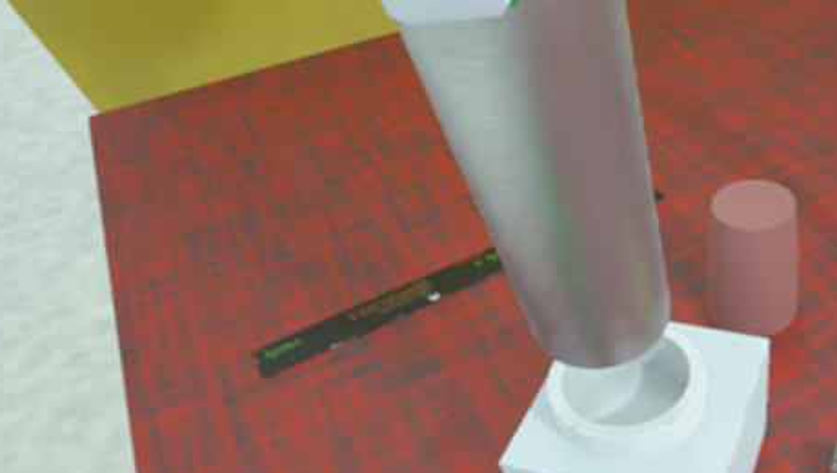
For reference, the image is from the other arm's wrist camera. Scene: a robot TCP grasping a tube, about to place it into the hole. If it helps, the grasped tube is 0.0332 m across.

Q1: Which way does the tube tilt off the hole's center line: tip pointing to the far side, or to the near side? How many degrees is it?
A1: Far side, 5°

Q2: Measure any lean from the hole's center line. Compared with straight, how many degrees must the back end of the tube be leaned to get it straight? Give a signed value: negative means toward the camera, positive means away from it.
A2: +5°

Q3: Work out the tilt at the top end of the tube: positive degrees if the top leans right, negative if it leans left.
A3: -2°

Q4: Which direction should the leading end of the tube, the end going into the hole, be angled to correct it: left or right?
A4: left

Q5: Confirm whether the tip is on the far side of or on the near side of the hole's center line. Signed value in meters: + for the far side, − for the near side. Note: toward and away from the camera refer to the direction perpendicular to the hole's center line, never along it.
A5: -0.0016

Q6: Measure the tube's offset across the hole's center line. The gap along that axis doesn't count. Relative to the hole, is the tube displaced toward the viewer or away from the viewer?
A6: Toward the viewer

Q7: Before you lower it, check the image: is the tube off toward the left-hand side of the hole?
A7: Yes

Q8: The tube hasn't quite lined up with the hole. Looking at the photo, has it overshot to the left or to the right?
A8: It has overshot to the left.

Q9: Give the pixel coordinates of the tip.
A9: [601, 313]

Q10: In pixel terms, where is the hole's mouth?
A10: [625, 374]

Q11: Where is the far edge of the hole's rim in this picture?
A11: [615, 330]

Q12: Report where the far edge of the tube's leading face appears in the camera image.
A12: [590, 266]

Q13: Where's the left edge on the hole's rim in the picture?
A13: [561, 388]

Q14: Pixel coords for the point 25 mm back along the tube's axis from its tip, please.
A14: [577, 231]

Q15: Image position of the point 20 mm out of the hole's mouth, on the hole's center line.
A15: [613, 320]

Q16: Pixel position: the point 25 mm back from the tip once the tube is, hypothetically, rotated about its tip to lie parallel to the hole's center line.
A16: [580, 224]

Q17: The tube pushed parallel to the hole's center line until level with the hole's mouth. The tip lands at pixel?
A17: [617, 380]
